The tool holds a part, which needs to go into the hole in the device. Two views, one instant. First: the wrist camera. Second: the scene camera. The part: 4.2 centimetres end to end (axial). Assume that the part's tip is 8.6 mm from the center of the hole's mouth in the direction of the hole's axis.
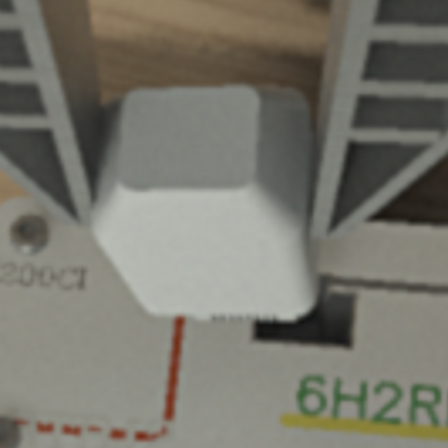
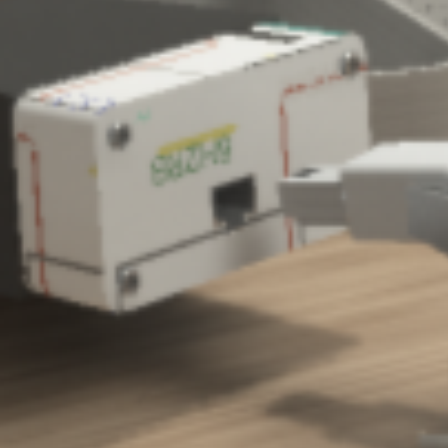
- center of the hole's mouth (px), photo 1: [304, 317]
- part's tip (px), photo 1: [247, 292]
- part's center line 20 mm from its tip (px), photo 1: [224, 233]
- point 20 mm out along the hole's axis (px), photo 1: [317, 243]
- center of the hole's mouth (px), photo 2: [234, 199]
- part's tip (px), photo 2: [295, 192]
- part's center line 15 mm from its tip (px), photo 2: [368, 192]
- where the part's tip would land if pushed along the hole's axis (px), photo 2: [258, 184]
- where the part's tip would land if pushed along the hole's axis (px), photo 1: [245, 321]

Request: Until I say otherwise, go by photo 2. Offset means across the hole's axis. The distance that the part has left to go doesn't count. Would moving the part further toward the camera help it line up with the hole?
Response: Yes

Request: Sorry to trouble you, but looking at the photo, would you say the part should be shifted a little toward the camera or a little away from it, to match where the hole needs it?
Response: toward

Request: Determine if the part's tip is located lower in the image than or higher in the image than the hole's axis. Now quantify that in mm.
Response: 3.5 mm higher

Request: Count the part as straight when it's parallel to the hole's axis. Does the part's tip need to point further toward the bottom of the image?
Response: No

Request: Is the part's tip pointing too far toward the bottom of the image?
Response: Yes

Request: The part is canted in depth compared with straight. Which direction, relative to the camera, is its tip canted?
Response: Toward the camera

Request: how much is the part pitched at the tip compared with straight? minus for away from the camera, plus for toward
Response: +4°

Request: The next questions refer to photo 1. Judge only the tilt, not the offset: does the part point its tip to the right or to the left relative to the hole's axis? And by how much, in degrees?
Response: 7 degrees right
